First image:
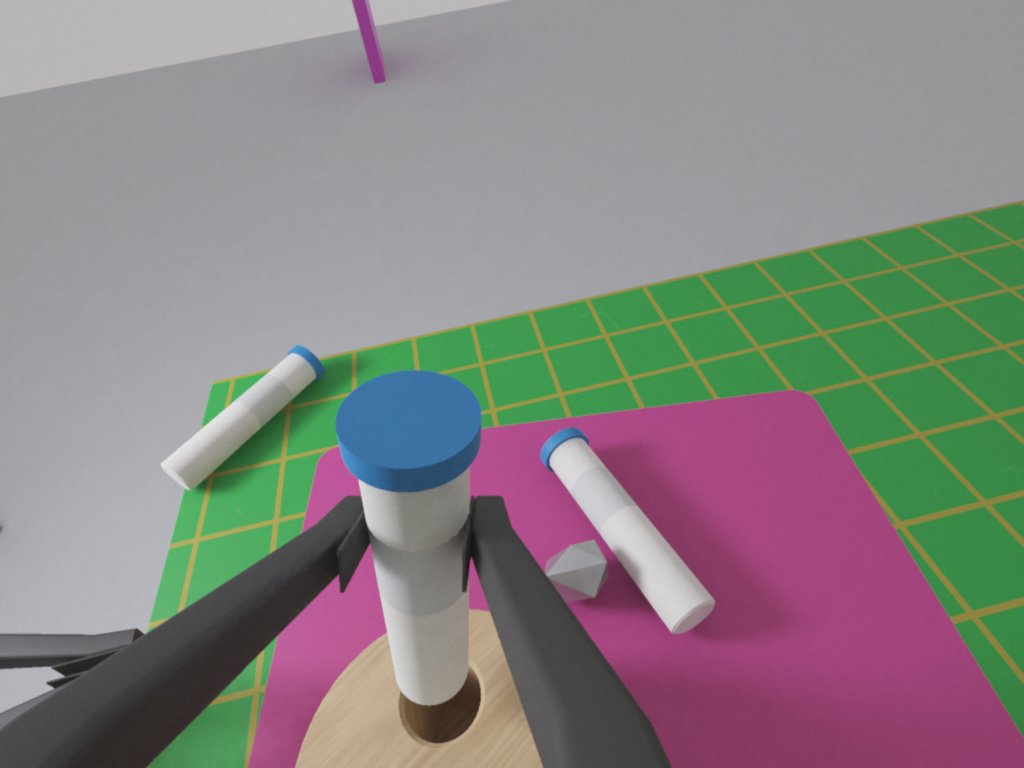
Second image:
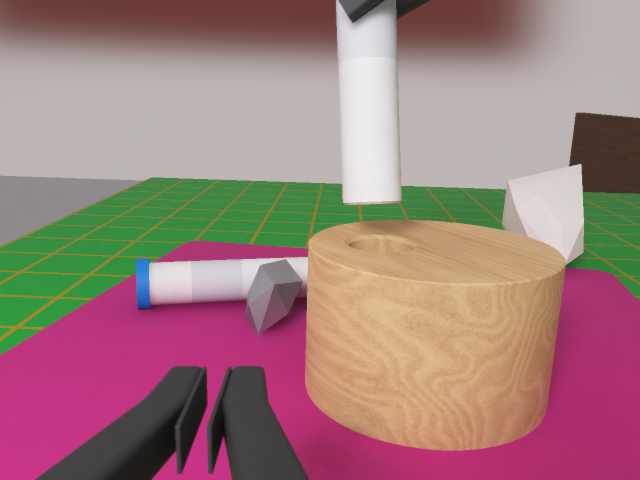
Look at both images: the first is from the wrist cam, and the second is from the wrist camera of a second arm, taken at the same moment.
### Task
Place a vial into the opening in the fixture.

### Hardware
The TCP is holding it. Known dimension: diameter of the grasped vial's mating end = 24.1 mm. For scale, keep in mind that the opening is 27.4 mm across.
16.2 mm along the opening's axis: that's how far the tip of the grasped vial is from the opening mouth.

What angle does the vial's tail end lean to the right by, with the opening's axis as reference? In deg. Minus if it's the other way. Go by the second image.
-5
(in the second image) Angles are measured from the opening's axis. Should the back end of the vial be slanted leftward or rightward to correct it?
It should be slanted rightward.
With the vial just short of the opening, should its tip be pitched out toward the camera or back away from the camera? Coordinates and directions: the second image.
Back away from the camera
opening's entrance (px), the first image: [441, 696]
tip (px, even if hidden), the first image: [432, 667]
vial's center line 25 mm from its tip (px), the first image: [429, 631]
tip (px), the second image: [372, 204]
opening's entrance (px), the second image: [381, 243]
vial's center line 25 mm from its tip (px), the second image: [370, 143]
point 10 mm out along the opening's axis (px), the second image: [382, 219]
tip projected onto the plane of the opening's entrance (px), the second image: [370, 242]
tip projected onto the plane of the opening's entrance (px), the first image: [442, 682]
